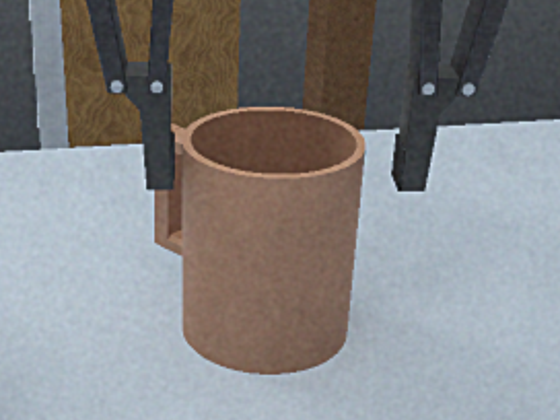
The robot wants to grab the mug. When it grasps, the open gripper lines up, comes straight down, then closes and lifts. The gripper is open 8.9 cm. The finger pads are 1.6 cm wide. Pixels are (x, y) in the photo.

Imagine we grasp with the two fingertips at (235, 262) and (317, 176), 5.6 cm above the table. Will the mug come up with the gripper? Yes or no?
Yes
